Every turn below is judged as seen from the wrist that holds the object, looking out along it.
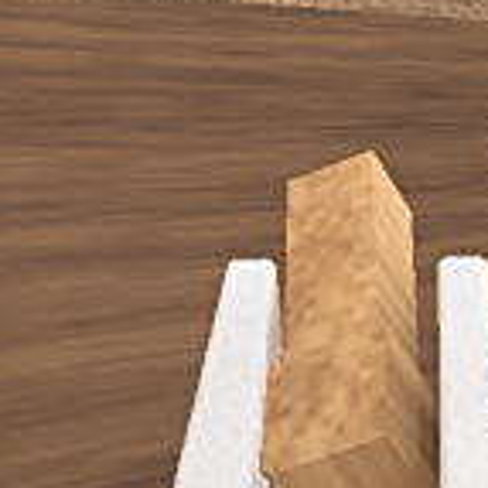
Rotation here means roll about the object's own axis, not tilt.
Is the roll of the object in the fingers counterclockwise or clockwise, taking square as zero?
counterclockwise
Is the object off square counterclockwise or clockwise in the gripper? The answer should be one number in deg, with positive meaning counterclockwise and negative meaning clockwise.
23
